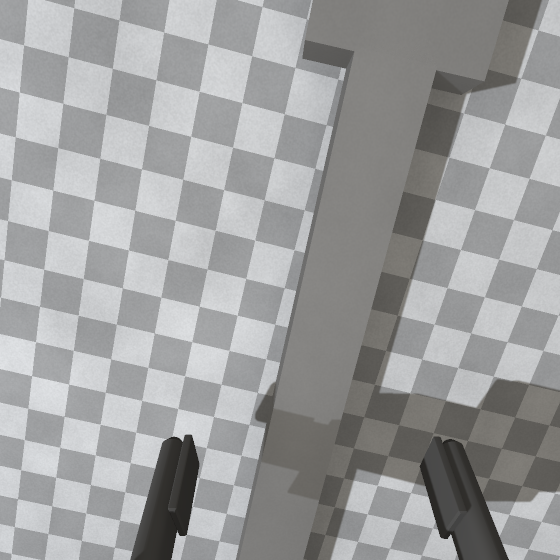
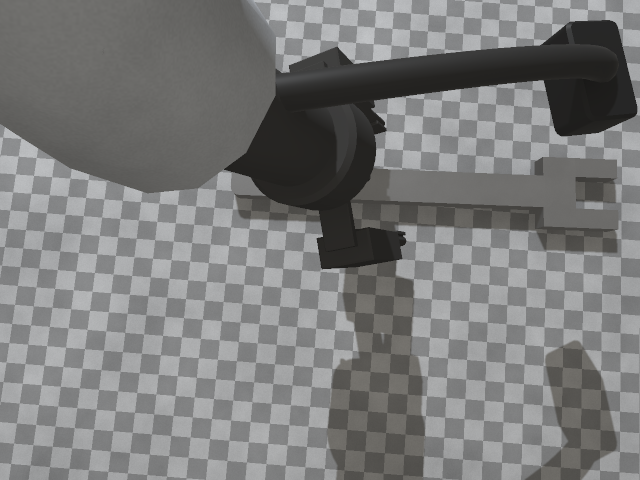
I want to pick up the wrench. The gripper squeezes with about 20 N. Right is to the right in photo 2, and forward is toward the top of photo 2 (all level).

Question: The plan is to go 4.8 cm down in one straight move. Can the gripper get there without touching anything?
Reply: No
